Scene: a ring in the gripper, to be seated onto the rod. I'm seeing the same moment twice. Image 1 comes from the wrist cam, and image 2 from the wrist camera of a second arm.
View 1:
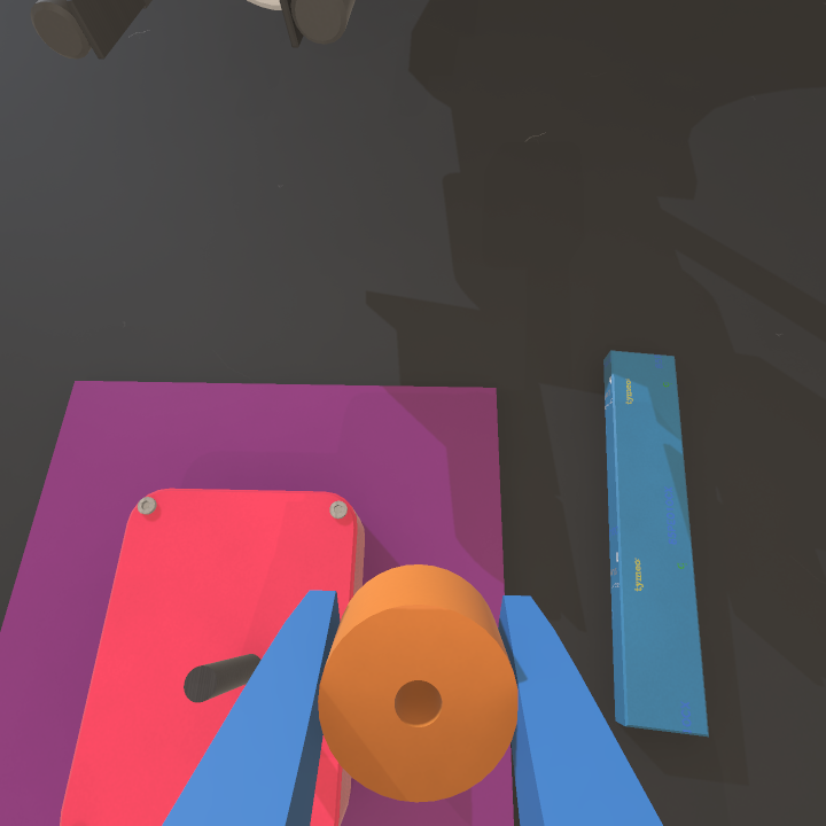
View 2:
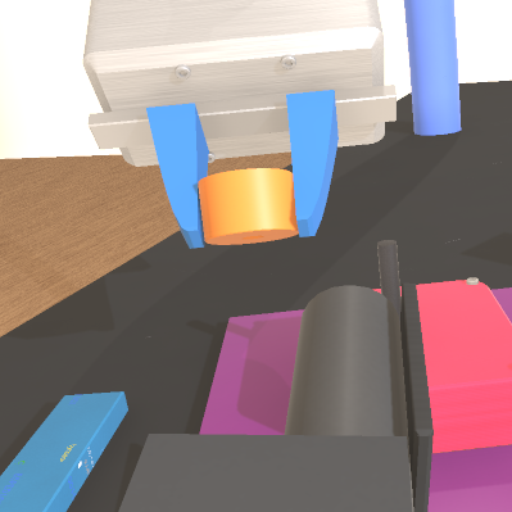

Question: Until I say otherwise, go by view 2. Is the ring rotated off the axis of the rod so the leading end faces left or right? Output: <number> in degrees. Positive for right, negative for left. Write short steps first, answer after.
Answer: Leading end at (253, 237)
10 mm back along its center line: (249, 206)
If it were straight, that would be at (248, 206)
The difference has a component of 0.2 px left
At about 3.2 px/mm, that's 0.2 / 3.2 = 0.1 mm
Its back end leans asin(0.1 / 10) = 1° that way, so its leading end points right
=> 1
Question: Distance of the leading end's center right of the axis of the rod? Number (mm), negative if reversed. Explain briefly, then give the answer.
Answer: Leading end at (253, 237), rod at (386, 242)
Gap along the axis ≈ 8.9 mm
Pushed straight on, it lands at (256, 264)
Its miss has a component of 131.5 px left
Scale that way ≈ 3.06 px/mm
Offset = 131.5 / 3.06 = 43.0 mm
=> -43.0
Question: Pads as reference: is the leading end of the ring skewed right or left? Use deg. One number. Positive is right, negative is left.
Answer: 1
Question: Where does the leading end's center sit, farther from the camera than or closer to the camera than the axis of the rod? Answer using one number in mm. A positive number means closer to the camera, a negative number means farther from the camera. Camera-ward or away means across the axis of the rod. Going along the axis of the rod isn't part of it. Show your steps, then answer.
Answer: View 2: leading end at (253, 237), rod at (386, 242)
View 1: leading end at (417, 643), rod at (200, 683)
Let g be the gap along the axis, d the offset away from view 2's camera, and s the offset to the right in view 2
s ≈ -43.0 mm
In view 2 it looks 5.1 mm out along the axis: 0.96 g + 0.29 d + 0.03 s = 5.1
In view 1 it looks 5.0 mm across the axis (down is positive): 0.96 d - 0.29 s = 5.0
Solving: g = 9.0 mm, d = -7.8 mm
=> 7.8
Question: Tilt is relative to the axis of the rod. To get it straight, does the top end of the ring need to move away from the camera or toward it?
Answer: Toward
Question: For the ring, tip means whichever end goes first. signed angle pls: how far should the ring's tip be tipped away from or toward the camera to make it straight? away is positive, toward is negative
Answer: +23°
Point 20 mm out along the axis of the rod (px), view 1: (150, 700)
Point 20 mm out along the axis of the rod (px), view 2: (382, 183)
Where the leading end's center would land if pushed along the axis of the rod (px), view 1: (417, 641)
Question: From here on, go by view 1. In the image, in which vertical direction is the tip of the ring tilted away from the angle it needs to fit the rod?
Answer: Up
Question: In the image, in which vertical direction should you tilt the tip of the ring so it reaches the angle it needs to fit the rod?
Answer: Down
